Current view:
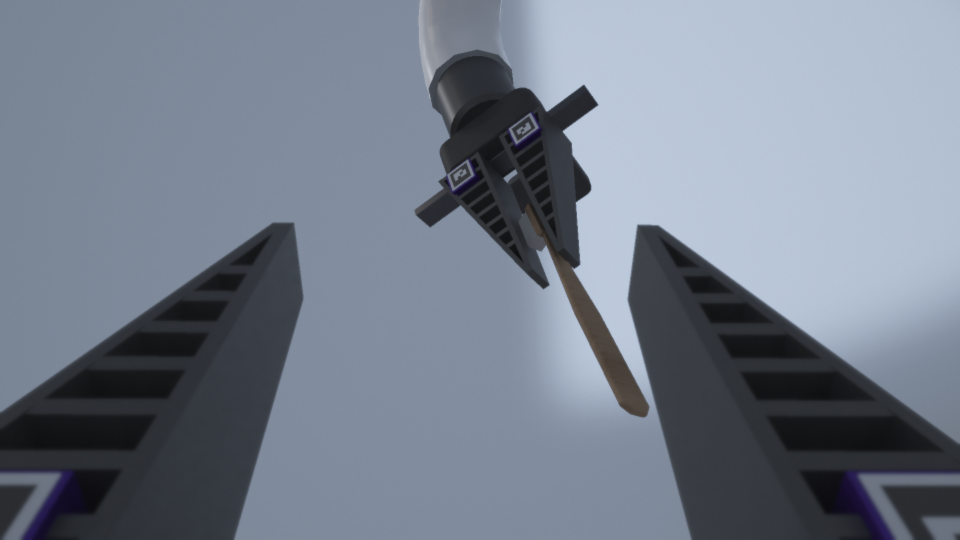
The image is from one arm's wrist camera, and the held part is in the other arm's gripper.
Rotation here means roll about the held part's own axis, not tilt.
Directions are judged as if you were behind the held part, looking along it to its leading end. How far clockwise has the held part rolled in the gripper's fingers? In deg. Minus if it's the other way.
21
